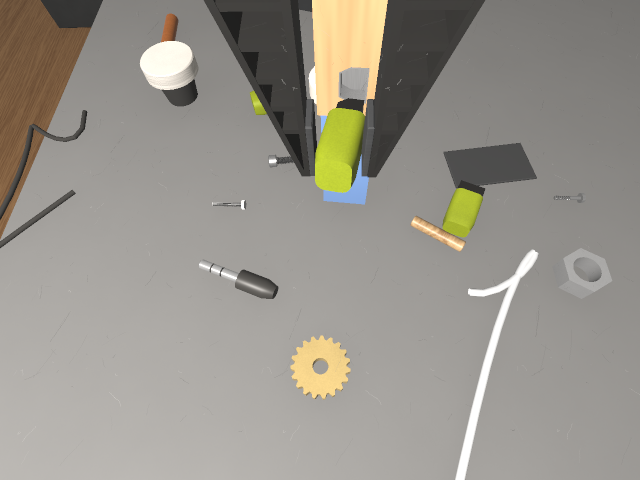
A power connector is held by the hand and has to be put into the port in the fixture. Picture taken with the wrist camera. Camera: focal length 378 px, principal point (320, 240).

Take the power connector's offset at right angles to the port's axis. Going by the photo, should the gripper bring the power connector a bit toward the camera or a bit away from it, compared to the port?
A bit toward the camera, 2.7 mm.
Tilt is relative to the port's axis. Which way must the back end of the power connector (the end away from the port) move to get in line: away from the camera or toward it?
Away from the camera
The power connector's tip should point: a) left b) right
a
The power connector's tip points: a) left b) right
b
